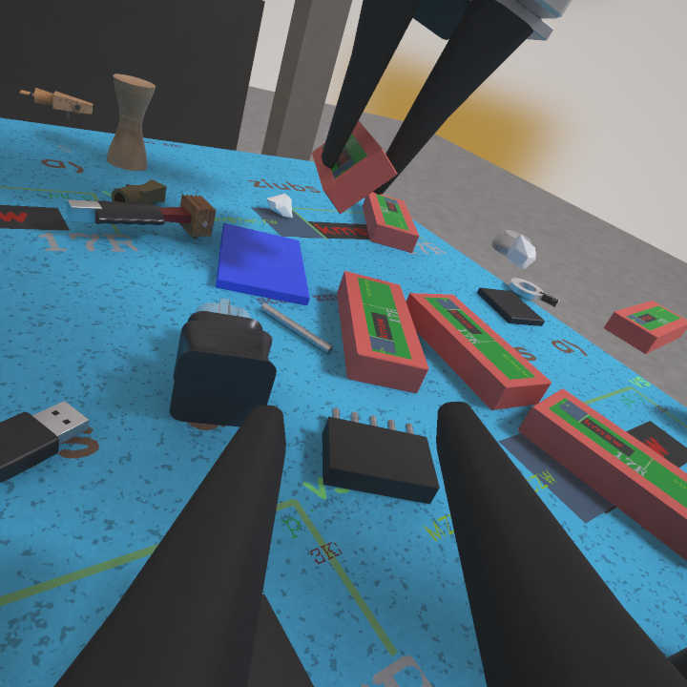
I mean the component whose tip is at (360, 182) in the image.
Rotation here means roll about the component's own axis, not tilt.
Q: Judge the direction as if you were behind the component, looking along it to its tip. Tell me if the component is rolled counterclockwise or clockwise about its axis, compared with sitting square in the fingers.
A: Counterclockwise
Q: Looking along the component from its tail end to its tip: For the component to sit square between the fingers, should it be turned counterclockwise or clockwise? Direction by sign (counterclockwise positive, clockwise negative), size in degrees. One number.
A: -27
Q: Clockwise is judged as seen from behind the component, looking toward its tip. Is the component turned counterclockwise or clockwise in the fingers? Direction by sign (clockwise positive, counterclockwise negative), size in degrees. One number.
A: -27
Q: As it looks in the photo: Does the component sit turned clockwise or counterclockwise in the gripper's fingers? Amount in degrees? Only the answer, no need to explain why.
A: 27° clockwise
